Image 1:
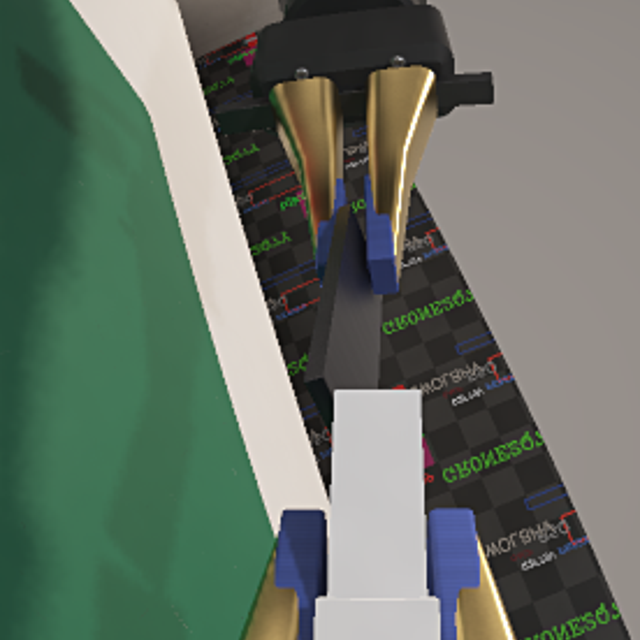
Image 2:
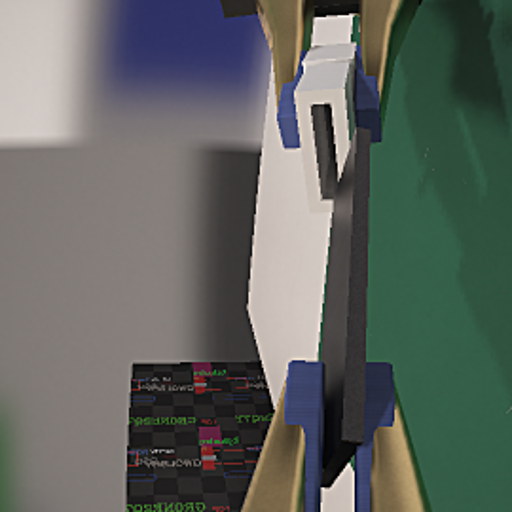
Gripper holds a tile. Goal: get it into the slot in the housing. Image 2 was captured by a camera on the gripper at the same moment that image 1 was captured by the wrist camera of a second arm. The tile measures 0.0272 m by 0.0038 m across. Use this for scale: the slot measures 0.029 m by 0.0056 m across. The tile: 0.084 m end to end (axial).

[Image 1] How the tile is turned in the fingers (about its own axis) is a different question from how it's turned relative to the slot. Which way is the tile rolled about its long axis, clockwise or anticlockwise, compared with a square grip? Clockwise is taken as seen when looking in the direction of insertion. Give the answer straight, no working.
clockwise

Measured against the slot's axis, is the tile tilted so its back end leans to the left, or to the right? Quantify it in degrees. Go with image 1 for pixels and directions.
right, 2.1°

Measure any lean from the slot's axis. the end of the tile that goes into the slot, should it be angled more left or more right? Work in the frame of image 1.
right

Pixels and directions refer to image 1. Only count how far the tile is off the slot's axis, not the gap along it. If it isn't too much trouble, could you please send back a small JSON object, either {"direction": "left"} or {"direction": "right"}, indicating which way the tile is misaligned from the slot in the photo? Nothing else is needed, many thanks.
{"direction": "left"}

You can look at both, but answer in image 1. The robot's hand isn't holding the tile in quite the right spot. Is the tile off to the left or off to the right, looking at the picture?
It's off to the left.

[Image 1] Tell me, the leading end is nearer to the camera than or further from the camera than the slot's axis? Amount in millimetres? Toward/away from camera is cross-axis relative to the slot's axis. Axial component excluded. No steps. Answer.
further, 3 mm

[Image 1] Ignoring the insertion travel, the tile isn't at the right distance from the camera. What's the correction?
Bring it closer to the camera.

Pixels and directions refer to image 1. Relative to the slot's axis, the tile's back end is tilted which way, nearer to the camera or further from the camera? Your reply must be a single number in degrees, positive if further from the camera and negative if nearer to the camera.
18.8

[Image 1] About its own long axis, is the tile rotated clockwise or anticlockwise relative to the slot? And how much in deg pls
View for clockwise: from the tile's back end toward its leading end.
clockwise, 19.3°

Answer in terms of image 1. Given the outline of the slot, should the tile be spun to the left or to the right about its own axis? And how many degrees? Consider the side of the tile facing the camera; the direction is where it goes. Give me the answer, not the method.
right, 19.3°
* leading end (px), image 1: (340, 435)
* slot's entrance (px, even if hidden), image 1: (377, 448)
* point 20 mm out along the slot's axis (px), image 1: (377, 361)
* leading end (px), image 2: (350, 165)
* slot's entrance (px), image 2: (326, 153)
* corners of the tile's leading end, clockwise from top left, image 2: (356, 126), (370, 129), (346, 201), (333, 198)
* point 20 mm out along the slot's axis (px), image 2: (320, 181)
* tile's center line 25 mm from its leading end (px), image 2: (347, 232)
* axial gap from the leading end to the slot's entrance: 4 mm
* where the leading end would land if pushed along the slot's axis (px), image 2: (351, 160)
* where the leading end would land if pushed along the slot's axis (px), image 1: (340, 455)

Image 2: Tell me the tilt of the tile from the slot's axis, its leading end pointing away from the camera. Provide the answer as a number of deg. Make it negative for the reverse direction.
-18.7

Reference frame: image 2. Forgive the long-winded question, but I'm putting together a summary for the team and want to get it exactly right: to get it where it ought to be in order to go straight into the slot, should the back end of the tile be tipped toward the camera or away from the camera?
Toward
